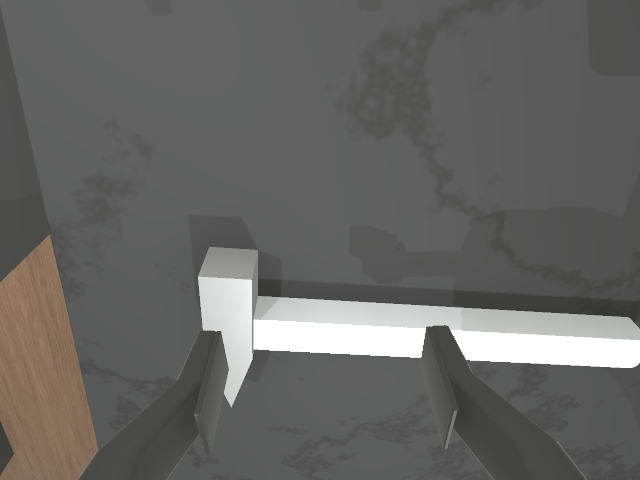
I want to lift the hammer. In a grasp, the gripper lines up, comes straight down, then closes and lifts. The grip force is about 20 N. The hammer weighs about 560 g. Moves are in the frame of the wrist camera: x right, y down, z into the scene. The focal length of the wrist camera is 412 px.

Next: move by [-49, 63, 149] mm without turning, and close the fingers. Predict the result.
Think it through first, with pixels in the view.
Open fingertips: [203, 384] and [295, 382]
Their height above the table: 10 mm
Way in: clear.
The fingers overlap it by 17 mm from their tips.
Width at the pads: 6 mm
Once gripped, the pads press on it about 15° from head-on.
Weight: about 560 g
Center of mass: [261, 322], 61 mm horizontally from the middle of where it's gripped
That's more twist than the pads can resist.
Answer: It swings in the fingers, since they grip too far from its center of mass.
